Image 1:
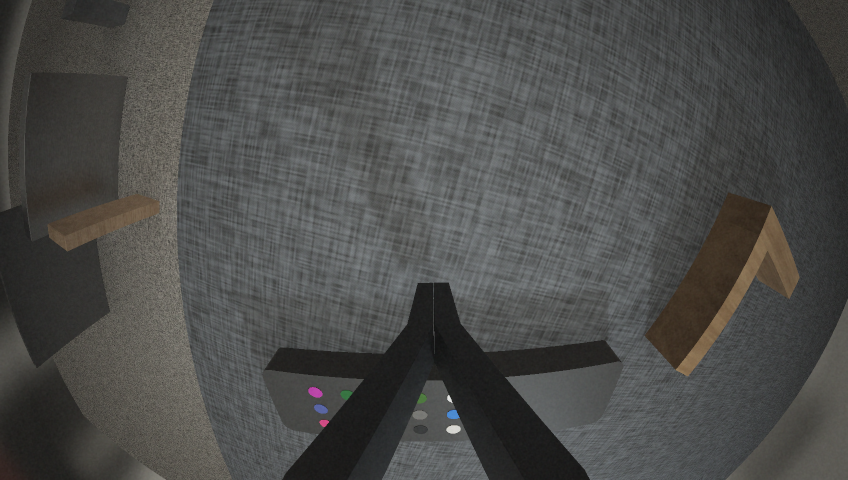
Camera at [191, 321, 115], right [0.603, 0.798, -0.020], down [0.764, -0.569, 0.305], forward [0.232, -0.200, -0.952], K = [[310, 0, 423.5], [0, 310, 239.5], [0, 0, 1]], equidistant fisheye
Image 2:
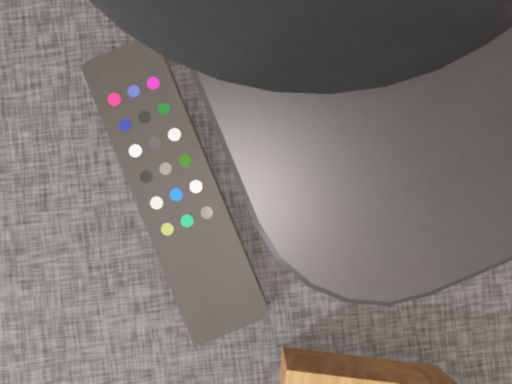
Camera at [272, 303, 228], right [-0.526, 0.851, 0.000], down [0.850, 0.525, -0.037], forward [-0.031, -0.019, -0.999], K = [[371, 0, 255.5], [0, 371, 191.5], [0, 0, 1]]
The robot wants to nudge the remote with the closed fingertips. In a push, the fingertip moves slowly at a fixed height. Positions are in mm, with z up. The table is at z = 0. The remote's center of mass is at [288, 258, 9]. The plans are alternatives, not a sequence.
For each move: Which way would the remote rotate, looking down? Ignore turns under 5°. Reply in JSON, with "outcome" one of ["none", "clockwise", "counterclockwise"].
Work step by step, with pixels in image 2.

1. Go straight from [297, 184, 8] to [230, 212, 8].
Center of mass: [177, 188]
Path: [65, 136] to [165, 66]
Looking along the push, its line passes 65 mm left of the center of mass.
Pushing on the left turns it clockwise.
Answer: {"outcome": "clockwise"}

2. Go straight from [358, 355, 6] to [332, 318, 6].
Center of mass: [177, 188]
Path: [255, 377] to [225, 305]
The line of the push goes through the center of mass.
That leaves almost no lever to turn it.
Answer: {"outcome": "none"}
